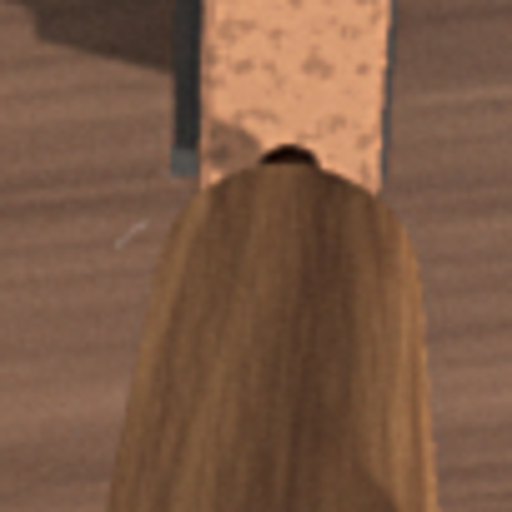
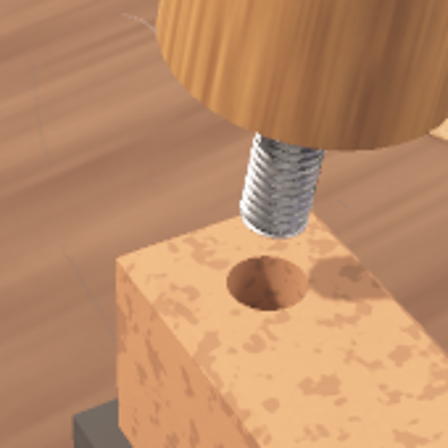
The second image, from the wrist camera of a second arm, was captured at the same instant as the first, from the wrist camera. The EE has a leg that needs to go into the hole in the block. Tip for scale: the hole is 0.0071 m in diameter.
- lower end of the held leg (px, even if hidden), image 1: (292, 206)
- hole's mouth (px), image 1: (289, 173)
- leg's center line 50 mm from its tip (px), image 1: (275, 461)
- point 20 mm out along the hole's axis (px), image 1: (298, 278)
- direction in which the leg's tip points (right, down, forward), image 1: [0.08, -0.22, 0.97]
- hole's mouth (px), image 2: (267, 283)
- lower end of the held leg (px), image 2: (273, 216)
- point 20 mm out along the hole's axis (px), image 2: (274, 92)
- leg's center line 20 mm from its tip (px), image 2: (315, 30)
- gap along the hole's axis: 7.6 mm
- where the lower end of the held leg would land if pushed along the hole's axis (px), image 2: (270, 286)
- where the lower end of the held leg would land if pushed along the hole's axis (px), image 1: (289, 168)
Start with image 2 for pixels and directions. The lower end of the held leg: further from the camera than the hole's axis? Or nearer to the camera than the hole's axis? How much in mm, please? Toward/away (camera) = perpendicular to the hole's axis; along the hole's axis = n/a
nearer, 0.4 mm
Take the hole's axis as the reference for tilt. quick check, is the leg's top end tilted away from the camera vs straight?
no
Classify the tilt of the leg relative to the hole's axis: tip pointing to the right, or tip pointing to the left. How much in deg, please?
left, 8 degrees
